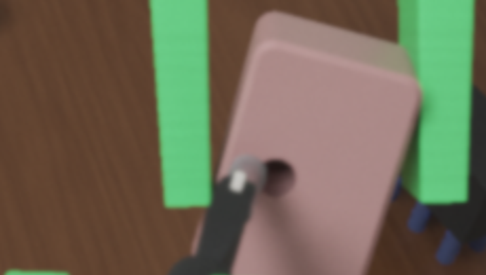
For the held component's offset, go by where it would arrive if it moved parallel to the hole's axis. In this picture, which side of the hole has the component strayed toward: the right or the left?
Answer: It has strayed toward the left.
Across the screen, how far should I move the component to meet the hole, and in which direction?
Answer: 4 mm to the right
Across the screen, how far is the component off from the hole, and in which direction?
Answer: 4 mm to the left
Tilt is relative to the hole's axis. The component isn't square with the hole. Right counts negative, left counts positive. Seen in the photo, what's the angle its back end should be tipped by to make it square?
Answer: -7°
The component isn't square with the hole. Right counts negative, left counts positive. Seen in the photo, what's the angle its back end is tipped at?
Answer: 7°
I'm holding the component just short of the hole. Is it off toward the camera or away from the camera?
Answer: It's off toward the camera.
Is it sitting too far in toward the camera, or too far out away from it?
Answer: Too far in toward the camera
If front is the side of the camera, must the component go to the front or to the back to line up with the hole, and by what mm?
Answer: To the back, 2 mm.
